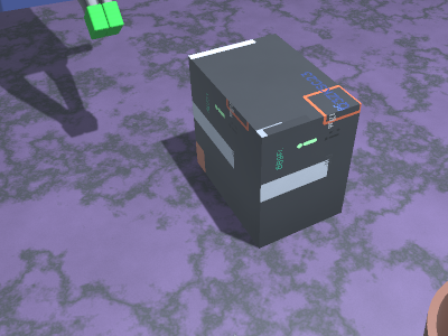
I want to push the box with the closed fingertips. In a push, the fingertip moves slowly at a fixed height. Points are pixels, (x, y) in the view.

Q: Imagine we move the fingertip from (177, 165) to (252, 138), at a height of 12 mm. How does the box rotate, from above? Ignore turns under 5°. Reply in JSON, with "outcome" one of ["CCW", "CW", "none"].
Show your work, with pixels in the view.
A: In the view, it goes mostly right.
The center of mass is at (267, 137). Projected to the push's height, it's at (266, 174).
The push's line passes above the center of mass.
Pushing right, above the center of mass, turns it clockwise.
Answer: {"outcome": "CW"}
